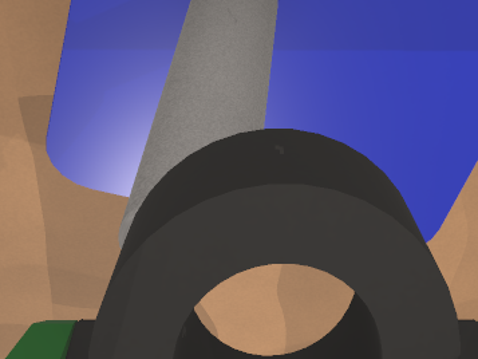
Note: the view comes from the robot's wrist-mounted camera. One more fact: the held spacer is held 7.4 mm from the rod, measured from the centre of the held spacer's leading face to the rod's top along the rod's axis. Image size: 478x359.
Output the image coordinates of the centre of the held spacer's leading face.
[273, 274]
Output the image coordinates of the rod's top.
[181, 256]
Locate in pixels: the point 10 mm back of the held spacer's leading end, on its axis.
[276, 330]
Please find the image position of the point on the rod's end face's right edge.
[232, 261]
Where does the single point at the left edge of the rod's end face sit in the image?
[130, 250]
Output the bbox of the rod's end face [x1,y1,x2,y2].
[130, 220, 232, 290]
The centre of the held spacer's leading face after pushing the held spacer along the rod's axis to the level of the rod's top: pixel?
[277, 219]
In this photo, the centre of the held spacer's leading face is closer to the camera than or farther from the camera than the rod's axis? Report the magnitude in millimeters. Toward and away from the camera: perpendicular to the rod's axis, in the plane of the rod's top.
closer, 8 mm
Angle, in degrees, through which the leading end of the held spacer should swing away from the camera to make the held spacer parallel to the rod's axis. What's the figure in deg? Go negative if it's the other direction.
-24
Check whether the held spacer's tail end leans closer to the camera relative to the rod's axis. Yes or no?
yes
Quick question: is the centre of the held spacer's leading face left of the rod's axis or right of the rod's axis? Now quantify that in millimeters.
right, 10 mm
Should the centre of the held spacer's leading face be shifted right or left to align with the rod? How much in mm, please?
left, 10 mm
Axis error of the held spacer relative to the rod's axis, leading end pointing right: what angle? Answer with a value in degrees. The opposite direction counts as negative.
-2
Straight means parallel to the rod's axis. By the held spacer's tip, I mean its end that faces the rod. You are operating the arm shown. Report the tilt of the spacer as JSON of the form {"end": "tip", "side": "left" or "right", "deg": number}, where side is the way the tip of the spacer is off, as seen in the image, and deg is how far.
{"end": "tip", "side": "left", "deg": 2}
